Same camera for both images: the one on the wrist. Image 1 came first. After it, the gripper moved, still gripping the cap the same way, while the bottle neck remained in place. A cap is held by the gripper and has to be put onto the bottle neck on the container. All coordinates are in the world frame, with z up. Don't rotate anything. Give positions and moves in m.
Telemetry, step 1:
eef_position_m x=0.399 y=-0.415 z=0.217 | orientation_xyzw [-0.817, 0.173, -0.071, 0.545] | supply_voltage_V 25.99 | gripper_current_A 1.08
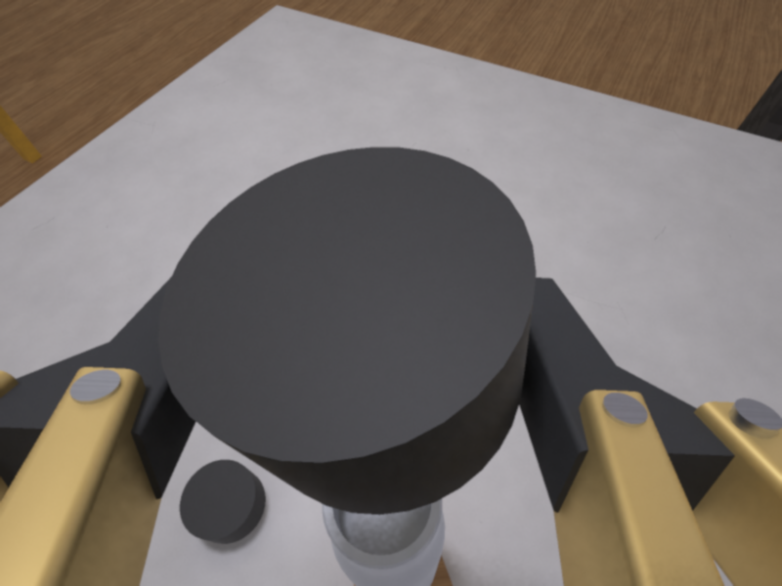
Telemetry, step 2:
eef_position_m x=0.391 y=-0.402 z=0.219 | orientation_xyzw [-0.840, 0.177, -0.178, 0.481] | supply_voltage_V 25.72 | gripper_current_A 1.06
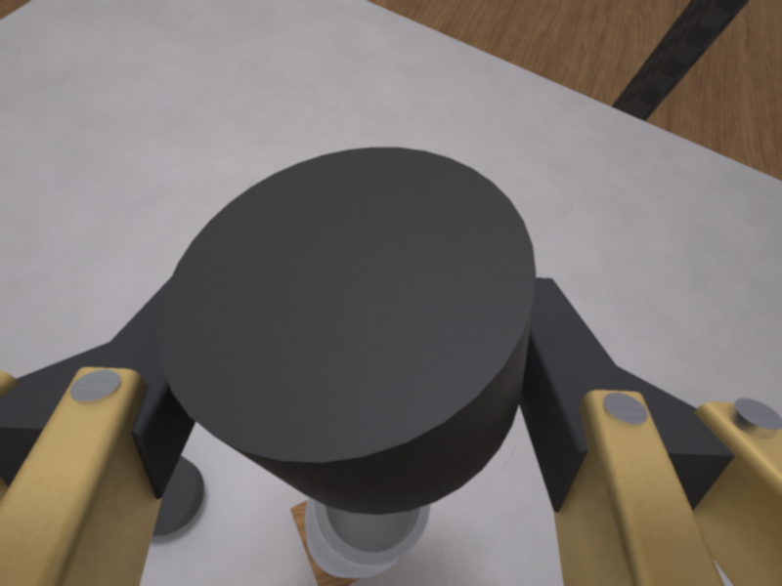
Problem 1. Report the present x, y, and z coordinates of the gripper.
x=0.391 y=-0.402 z=0.219
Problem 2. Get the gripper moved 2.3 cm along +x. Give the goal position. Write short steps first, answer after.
Now at x=0.391 y=-0.402 z=0.219
Move by x=0.023 y=0.000 z=0.000
x: 0.391 + 0.023 = 0.414
y: -0.402 + 0.000 = -0.402
z: 0.219 + 0.000 = 0.219
Final answer: x=0.414 y=-0.402 z=0.219
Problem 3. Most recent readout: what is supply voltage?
25.72 V
